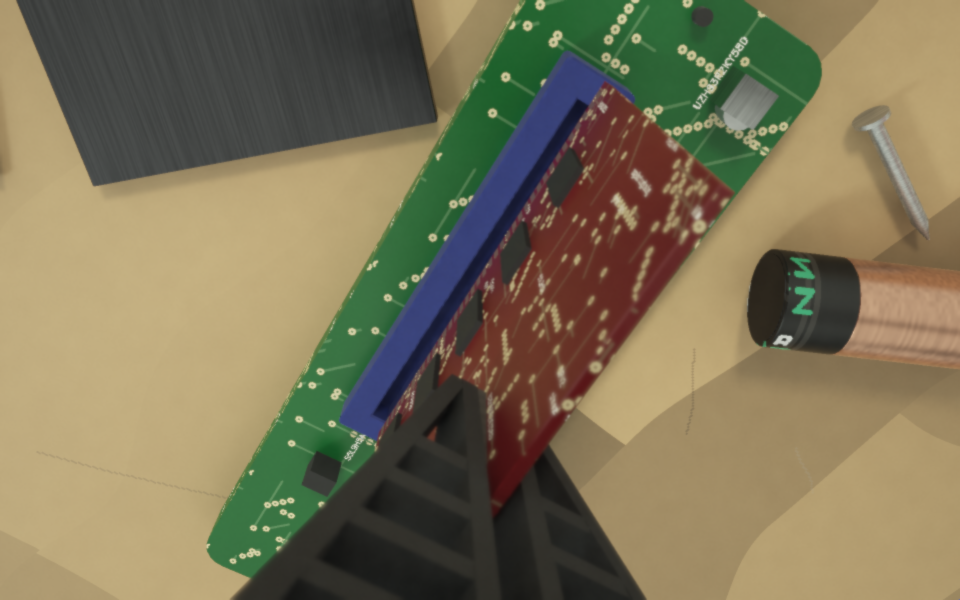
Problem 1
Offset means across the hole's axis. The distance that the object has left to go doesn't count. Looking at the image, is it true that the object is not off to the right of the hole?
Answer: No

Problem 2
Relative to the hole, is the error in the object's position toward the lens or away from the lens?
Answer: Toward the lens

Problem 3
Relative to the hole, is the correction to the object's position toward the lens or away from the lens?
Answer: Away from the lens

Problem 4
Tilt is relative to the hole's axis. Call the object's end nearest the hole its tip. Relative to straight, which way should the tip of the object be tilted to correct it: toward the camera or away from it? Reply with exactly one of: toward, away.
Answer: toward

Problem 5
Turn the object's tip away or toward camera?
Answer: toward

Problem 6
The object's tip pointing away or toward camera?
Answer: away
